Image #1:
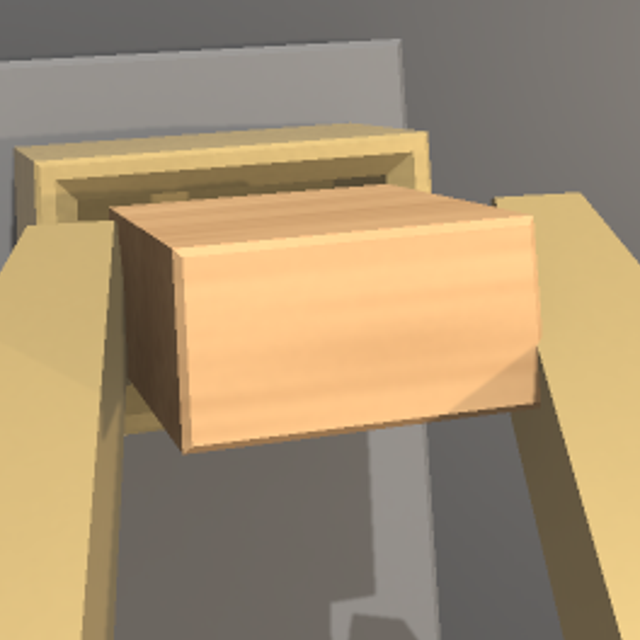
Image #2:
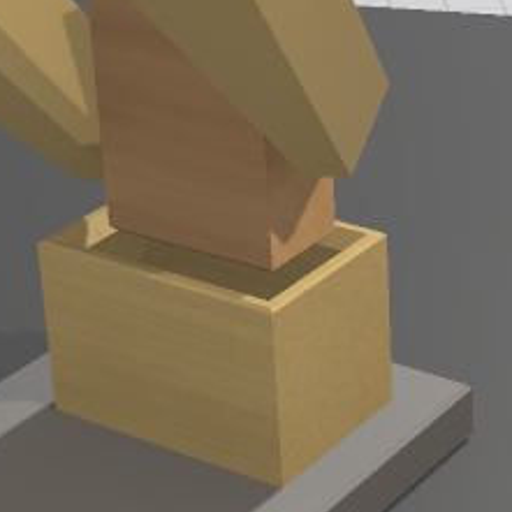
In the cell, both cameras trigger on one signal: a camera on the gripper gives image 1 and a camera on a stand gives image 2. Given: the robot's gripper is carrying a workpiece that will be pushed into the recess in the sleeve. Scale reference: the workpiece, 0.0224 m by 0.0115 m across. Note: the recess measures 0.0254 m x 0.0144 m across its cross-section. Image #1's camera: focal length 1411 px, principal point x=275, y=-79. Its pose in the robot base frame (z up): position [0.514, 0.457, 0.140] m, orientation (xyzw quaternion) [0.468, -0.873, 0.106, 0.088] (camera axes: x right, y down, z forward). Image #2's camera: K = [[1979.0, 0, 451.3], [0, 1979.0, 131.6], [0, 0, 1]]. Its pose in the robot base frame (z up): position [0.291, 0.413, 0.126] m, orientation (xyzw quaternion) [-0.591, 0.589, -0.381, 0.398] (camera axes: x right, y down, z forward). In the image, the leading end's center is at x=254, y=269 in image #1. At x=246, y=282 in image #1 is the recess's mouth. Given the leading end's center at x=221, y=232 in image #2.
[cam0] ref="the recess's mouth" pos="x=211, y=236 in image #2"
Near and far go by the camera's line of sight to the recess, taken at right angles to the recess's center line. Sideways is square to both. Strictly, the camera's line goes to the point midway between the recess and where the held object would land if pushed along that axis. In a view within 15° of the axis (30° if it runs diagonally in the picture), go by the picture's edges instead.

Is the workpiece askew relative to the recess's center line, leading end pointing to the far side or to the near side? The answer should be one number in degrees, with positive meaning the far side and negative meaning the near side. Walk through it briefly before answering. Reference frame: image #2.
Leading end at x=221, y=232
10 mm back along its center line: x=215, y=148
If it were straight, that would be at x=216, y=148
The difference has a component of 0.4 px to the far side
At about 3.66 px/mm, that's 0.4 / 3.66 = 0.1 mm
Its rear end leans asin(0.1 / 10) = 1° that way, so its leading end points to the near side
Answer: -1
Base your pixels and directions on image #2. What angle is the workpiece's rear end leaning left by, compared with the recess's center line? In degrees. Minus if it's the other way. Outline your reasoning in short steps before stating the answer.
Leading end at x=221, y=232
10 mm back along its center line: x=215, y=148
If it were straight, that would be at x=216, y=148
The difference has a component of 0.1 px left
At about 9.34 px/mm, that's 0.1 / 9.34 = 0.0 mm
Its rear end leans asin(0.0 / 10) = 0° that way
Answer: 0
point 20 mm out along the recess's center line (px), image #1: x=318, y=326
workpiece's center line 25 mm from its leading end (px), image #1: x=348, y=321
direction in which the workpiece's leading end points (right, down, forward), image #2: [0.02, 0.92, 0.38]
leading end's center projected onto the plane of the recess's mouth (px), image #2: x=222, y=234
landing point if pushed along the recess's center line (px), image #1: x=253, y=268
